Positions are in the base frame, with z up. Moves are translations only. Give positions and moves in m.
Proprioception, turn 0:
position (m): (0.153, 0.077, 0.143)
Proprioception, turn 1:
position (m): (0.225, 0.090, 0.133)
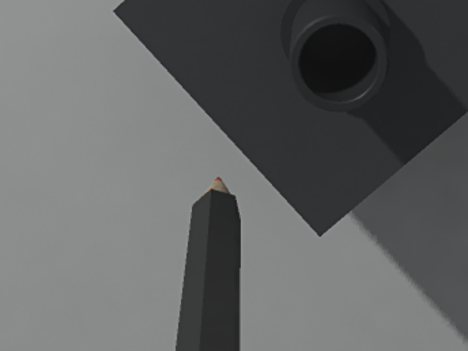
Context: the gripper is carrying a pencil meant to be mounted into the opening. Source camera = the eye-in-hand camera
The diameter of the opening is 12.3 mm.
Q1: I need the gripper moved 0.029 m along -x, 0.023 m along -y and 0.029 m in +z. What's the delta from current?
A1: (-0.029, -0.023, 0.029)
